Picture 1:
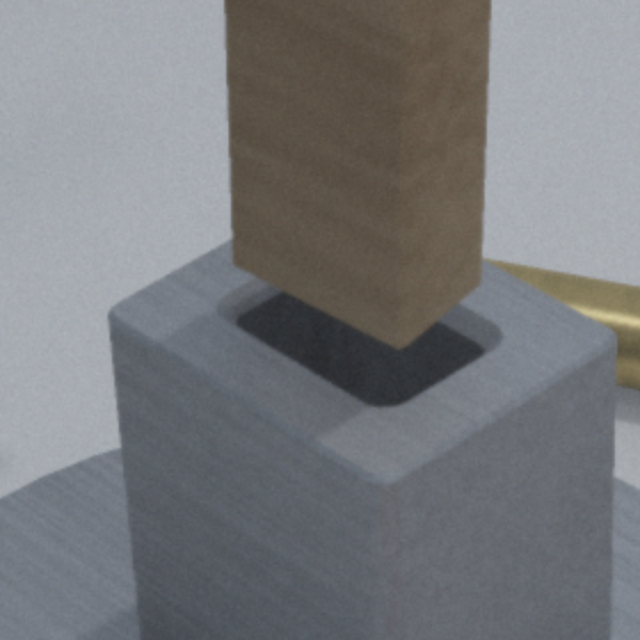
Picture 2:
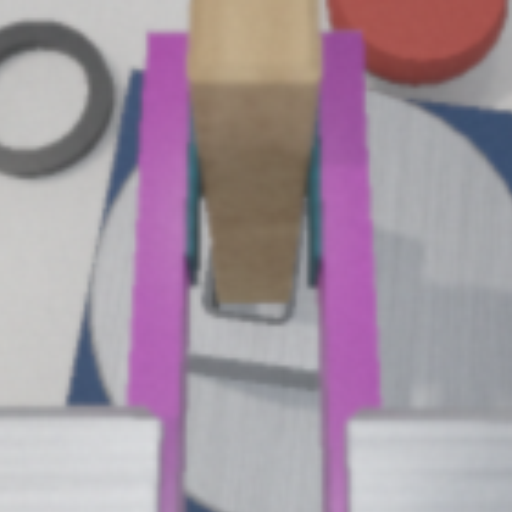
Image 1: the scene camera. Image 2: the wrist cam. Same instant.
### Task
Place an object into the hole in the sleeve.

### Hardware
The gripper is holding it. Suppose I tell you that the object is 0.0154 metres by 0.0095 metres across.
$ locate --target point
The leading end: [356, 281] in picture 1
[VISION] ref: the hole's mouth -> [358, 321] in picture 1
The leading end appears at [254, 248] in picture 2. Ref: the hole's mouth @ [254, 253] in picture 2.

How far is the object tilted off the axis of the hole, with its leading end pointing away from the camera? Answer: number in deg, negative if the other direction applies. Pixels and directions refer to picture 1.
+5
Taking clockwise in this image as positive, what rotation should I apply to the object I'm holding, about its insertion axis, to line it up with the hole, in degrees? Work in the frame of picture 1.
+8°
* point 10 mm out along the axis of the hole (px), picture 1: [353, 202]
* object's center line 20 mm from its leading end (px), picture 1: [356, 46]
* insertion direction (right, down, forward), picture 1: [0.09, 0.75, 0.66]
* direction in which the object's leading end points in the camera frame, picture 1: [0.06, 0.69, 0.72]
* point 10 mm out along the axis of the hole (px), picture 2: [251, 237]
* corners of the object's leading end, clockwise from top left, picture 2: [225, 200], [282, 200], [283, 299], [224, 298]
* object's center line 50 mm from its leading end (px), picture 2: [254, 83]
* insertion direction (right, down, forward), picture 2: [0.05, 0.35, 0.94]
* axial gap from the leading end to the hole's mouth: 3.4 mm
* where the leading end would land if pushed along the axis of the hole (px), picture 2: [255, 253]
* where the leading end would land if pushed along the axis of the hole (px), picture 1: [357, 321]
